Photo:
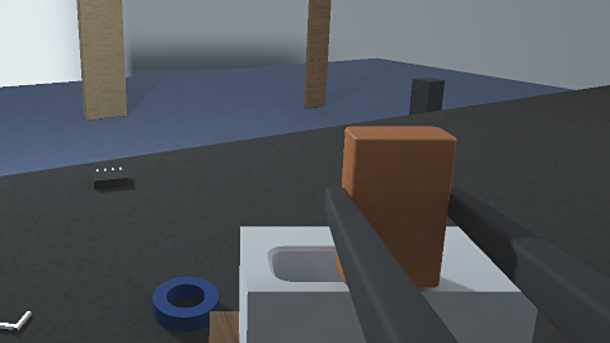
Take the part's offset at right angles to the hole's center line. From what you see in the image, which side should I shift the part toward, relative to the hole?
The left
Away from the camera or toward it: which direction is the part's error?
Toward the camera.
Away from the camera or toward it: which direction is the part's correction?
Away from the camera.
